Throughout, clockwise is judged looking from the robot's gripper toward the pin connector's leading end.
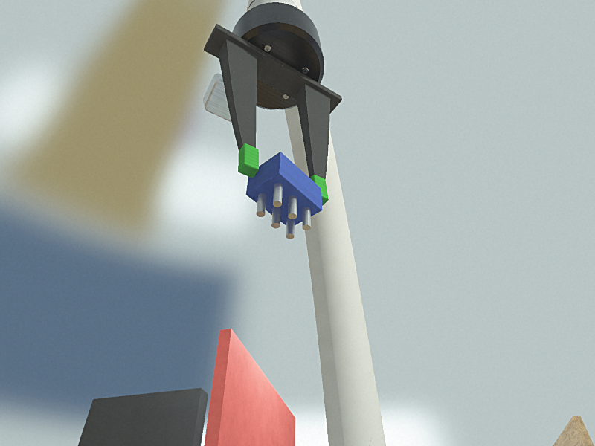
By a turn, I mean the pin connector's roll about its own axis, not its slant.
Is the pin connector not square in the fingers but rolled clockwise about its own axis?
No
